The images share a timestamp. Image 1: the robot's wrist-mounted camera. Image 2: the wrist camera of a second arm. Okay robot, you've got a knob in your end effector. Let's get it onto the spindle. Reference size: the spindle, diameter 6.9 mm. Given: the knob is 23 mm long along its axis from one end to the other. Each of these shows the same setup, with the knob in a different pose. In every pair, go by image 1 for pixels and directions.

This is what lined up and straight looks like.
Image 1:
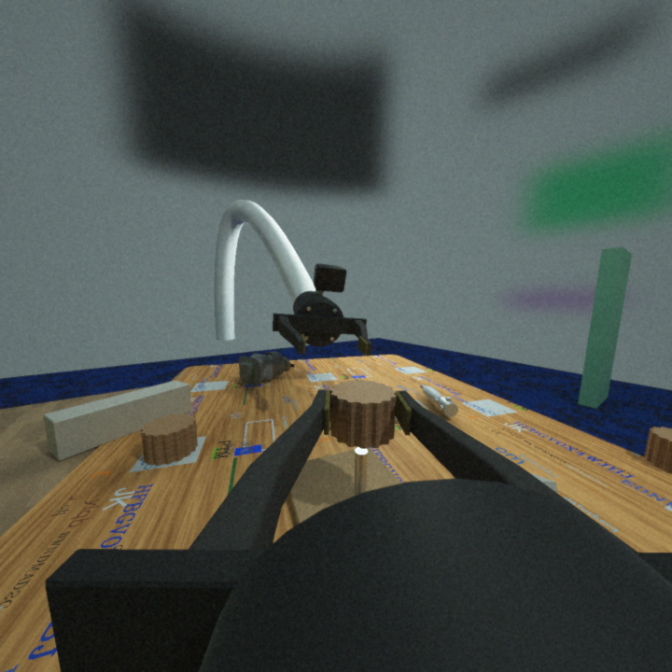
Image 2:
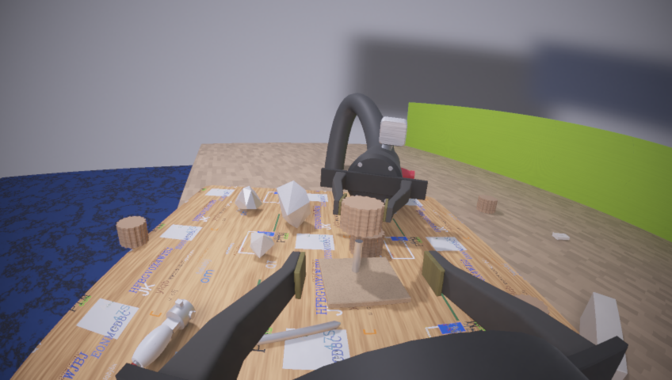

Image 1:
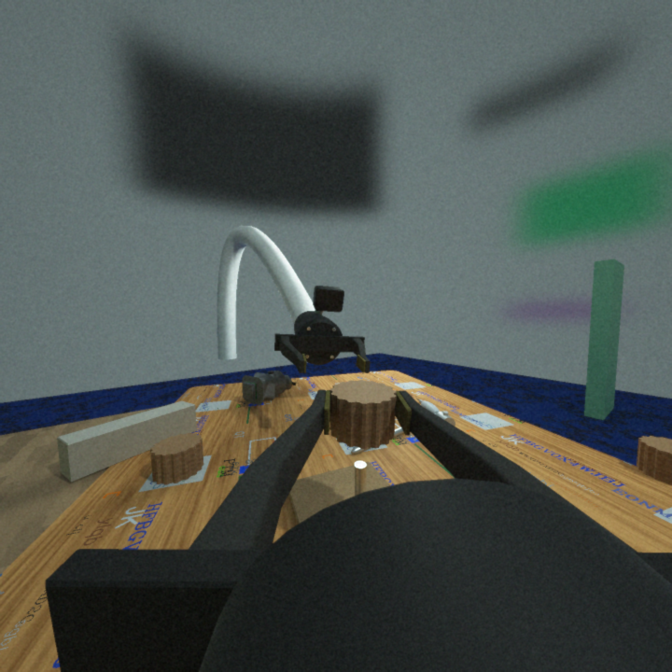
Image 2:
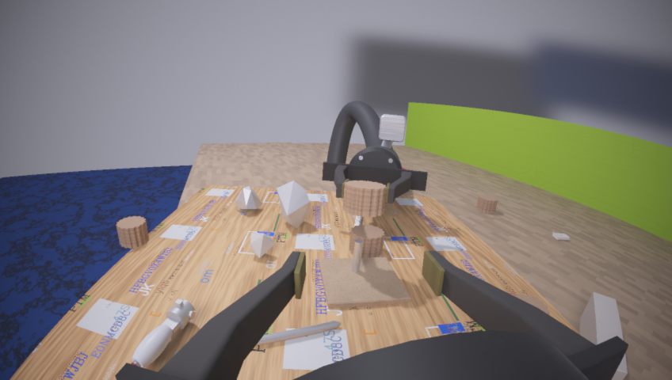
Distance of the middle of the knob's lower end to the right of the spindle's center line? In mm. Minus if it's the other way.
1.0
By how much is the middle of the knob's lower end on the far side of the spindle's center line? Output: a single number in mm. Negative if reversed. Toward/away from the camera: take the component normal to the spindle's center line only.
-8.3
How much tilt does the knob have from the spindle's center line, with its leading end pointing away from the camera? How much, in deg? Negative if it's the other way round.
4
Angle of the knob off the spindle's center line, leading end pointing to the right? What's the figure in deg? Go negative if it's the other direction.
-2
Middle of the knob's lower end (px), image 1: [361, 430]
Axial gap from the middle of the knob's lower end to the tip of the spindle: 24.7 mm

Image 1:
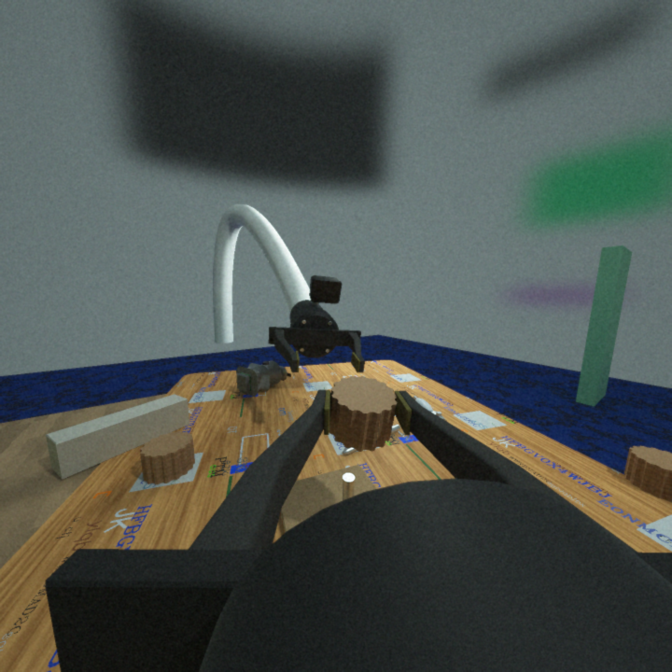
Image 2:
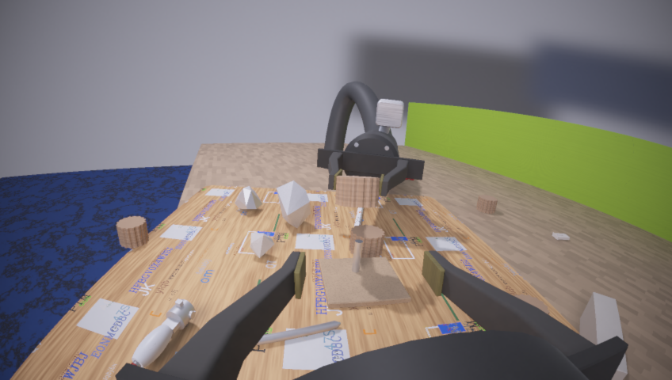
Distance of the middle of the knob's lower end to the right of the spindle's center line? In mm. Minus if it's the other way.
5.3
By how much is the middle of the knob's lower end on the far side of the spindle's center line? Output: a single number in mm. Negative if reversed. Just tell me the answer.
-0.5
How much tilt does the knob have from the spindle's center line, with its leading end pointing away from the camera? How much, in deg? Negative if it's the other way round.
11
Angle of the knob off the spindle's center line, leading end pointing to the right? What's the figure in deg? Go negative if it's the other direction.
-5
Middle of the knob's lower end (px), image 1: [359, 427]
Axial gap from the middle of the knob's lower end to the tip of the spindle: 31.9 mm

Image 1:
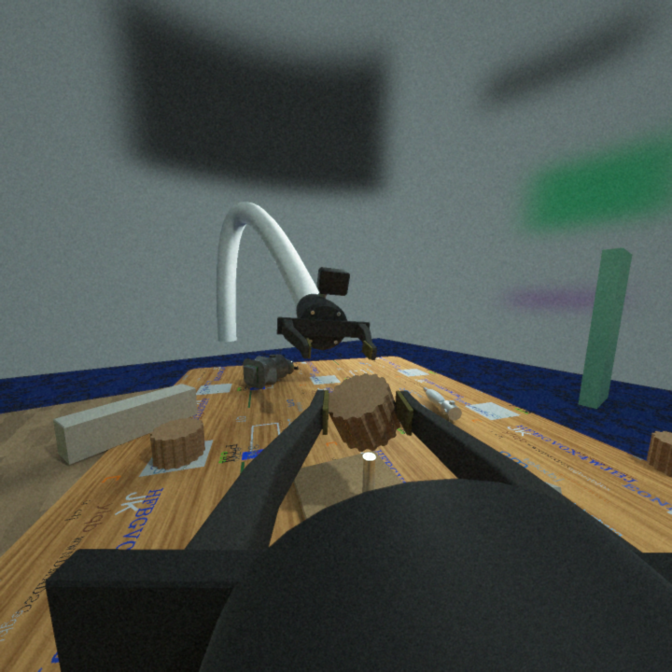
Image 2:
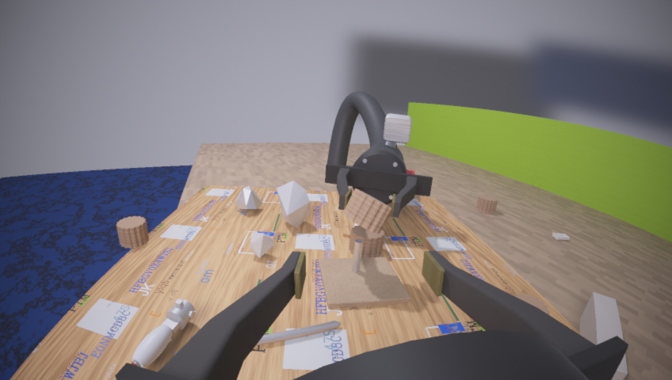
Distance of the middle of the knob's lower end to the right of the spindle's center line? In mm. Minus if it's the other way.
-0.3
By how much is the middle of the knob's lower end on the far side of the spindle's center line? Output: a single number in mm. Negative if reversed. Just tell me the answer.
2.3
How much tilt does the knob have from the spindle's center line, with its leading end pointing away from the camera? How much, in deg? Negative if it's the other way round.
19
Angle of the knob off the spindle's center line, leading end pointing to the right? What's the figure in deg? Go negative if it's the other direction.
19
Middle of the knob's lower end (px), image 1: [369, 424]
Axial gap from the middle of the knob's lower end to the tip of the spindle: 17.8 mm

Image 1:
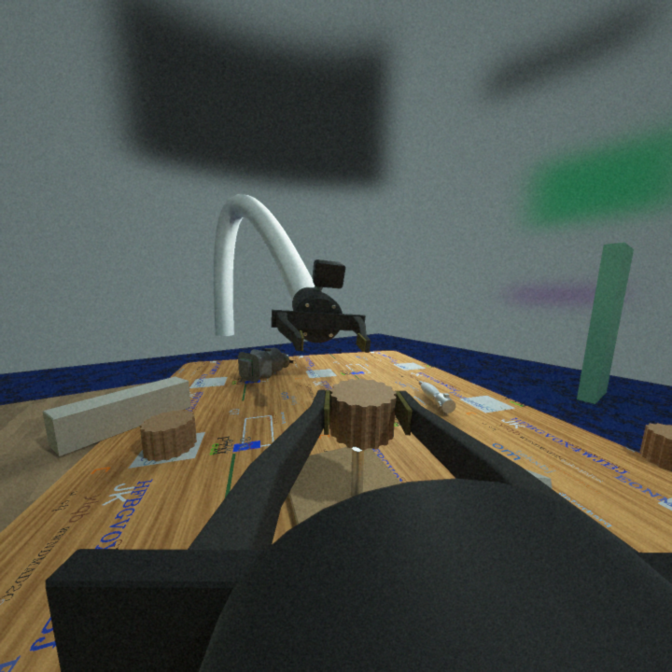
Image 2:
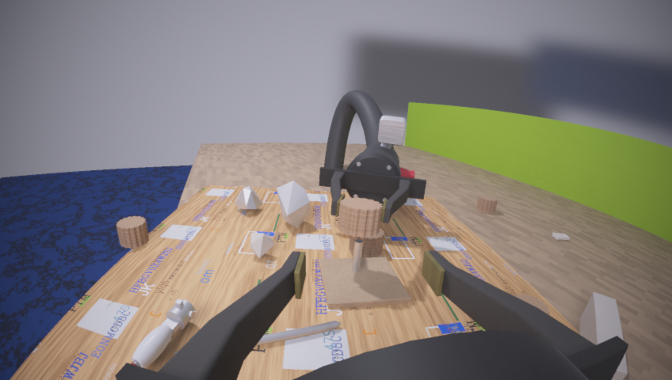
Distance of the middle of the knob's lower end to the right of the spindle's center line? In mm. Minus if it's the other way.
1.6
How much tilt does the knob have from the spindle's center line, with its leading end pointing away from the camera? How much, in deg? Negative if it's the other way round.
3
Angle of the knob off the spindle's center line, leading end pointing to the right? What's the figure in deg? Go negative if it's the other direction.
0
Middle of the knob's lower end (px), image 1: [361, 429]
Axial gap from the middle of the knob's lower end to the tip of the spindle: 10.8 mm

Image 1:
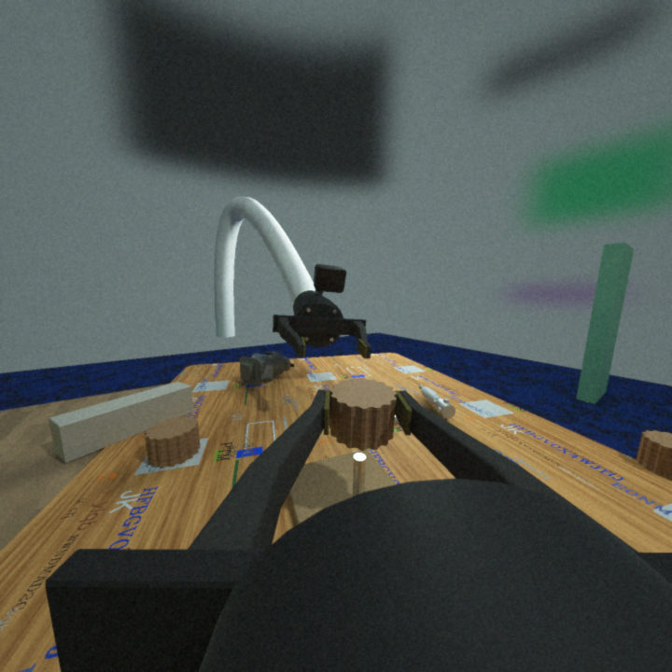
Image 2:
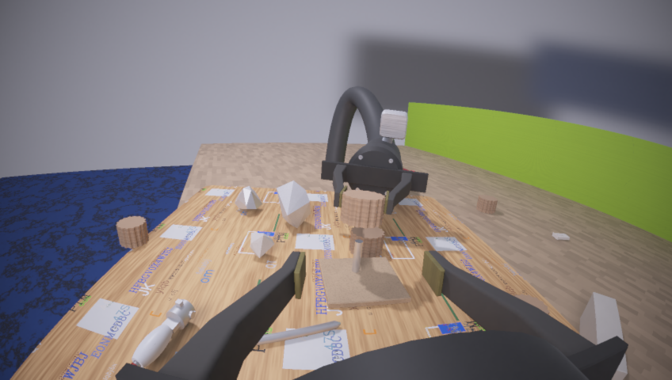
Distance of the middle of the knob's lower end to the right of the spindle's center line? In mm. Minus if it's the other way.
0.4
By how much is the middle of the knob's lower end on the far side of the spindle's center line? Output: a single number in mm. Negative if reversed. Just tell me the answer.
-1.3
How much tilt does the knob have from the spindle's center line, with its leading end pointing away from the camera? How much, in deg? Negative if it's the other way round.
5
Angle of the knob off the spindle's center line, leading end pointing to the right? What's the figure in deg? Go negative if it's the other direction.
-1
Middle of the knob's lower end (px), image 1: [361, 429]
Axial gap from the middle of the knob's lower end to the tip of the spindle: 17.9 mm
